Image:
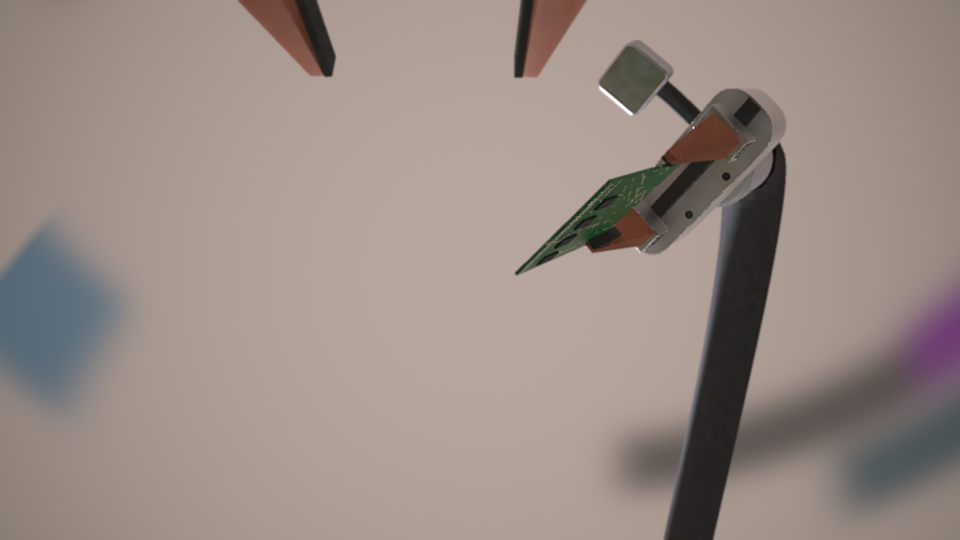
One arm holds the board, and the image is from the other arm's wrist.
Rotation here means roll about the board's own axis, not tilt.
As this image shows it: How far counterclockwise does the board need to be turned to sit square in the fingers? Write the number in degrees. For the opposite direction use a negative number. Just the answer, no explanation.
5.0
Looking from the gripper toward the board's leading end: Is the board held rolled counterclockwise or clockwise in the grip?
Counterclockwise
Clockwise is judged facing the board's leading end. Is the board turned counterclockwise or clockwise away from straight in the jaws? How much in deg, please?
5.0 deg clockwise
